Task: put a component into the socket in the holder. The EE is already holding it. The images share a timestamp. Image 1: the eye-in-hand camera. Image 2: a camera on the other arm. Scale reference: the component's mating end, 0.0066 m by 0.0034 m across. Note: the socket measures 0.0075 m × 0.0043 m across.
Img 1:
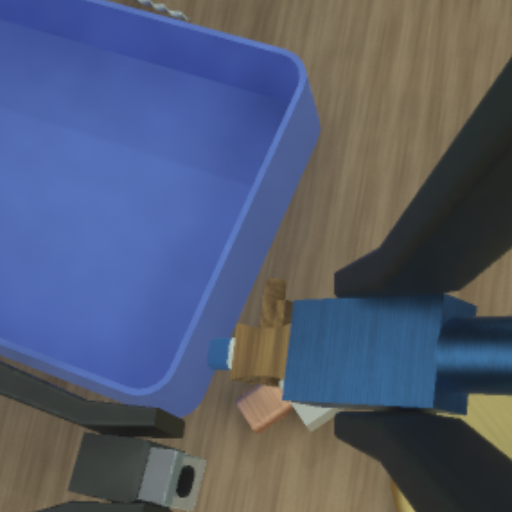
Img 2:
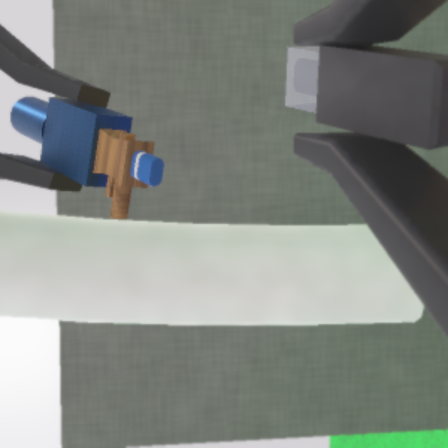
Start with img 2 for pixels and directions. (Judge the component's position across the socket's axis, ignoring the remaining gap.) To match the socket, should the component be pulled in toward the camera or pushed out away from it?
Pushed out

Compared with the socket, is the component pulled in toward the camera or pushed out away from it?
Pulled in

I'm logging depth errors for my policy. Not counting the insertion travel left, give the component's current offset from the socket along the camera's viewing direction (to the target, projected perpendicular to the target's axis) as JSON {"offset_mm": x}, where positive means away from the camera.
{"offset_mm": -11.3}

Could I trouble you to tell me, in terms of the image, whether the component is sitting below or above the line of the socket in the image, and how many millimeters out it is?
Below, 29.0 mm

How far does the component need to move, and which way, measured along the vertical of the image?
29.0 mm toward the top

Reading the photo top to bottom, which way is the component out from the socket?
Toward the bottom

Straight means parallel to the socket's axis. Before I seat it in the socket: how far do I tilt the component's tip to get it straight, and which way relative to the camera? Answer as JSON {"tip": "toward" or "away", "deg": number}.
{"tip": "away", "deg": 4}

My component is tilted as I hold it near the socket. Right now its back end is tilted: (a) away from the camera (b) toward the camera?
a
